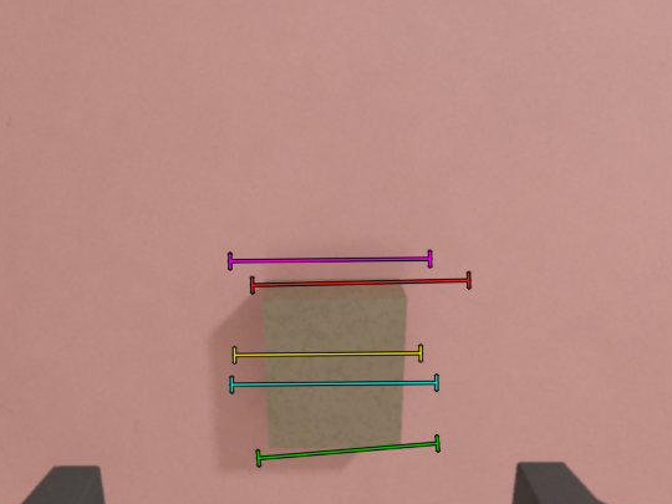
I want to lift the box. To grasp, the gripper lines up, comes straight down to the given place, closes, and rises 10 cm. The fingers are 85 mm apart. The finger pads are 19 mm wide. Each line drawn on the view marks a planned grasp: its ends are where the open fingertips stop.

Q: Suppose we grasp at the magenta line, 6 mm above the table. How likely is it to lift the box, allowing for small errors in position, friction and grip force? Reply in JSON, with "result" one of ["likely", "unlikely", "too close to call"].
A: {"result": "unlikely"}
